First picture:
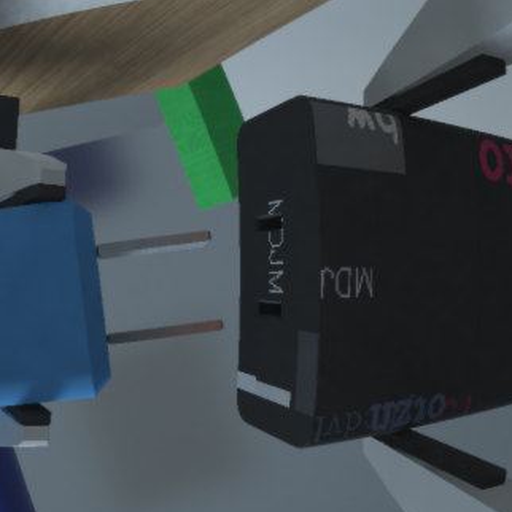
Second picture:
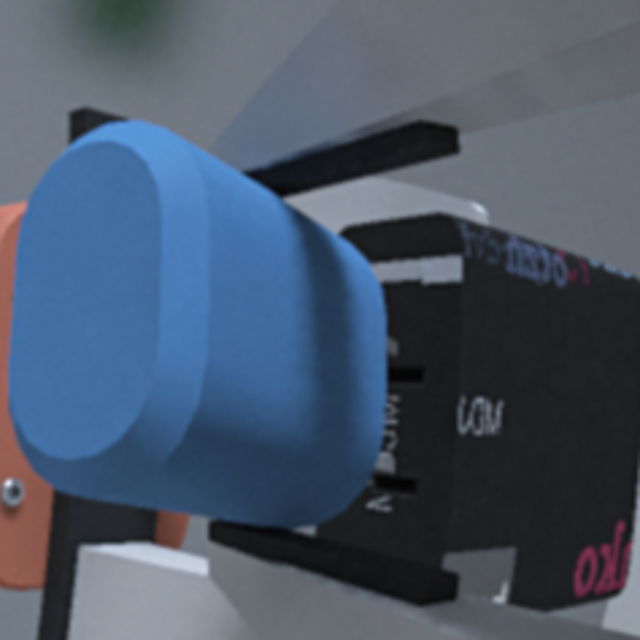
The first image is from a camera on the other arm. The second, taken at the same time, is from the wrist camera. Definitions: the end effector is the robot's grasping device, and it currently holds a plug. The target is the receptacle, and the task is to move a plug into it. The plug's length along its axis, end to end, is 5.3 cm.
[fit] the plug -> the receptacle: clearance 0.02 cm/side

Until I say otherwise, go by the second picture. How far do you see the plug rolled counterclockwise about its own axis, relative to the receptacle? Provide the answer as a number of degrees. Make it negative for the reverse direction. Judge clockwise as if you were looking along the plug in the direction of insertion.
6

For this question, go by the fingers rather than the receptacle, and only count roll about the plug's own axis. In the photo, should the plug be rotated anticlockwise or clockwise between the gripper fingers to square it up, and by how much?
It should be rotated 4° clockwise between the fingers.

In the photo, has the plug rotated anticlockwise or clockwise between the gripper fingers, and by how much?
It has rotated 4° anticlockwise between the fingers.

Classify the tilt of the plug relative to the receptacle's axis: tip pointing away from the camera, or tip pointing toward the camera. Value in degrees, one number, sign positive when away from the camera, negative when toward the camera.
15

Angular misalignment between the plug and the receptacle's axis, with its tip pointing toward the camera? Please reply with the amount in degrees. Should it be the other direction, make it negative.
-15

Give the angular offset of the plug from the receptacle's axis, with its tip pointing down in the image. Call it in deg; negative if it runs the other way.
7

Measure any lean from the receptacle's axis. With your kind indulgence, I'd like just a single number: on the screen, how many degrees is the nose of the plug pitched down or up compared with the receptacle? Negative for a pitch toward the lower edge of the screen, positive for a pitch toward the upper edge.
-7°

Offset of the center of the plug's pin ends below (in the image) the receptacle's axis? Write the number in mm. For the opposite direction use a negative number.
-2.2

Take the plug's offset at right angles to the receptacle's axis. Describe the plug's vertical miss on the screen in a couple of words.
Too far up
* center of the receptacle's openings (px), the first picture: (268, 266)
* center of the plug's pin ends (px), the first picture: (213, 281)
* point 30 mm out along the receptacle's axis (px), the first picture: (70, 265)
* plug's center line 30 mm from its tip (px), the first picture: (10, 306)
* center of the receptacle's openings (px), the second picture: (398, 429)
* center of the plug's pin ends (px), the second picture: (373, 408)
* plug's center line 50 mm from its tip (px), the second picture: (106, 304)
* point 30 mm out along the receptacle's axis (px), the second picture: (222, 419)
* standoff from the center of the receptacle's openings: 8.1 mm
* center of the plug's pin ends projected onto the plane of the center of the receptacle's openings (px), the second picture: (413, 411)
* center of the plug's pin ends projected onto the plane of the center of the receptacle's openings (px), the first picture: (260, 281)

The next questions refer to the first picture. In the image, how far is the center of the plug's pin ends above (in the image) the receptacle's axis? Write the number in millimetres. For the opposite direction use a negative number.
-2.2

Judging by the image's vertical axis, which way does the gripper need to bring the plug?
Up
